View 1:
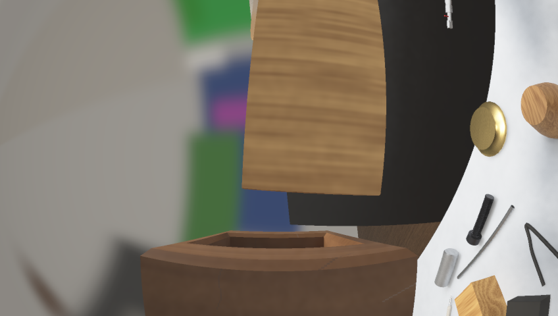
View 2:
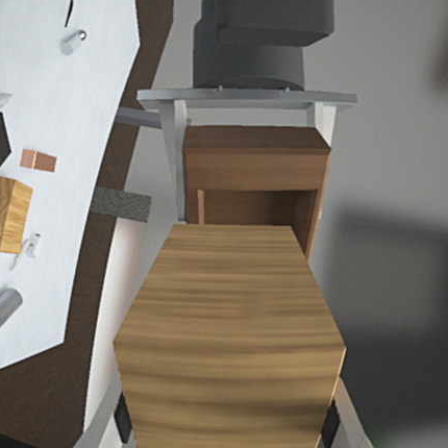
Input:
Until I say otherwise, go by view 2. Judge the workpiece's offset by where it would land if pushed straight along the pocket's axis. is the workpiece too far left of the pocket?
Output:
yes

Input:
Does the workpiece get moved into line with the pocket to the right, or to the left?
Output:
right

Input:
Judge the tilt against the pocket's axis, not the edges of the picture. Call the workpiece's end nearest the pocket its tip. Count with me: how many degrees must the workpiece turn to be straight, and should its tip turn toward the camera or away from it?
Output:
19 degrees, toward the camera.

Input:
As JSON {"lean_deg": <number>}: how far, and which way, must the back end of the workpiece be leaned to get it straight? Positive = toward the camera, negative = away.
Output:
{"lean_deg": -19}
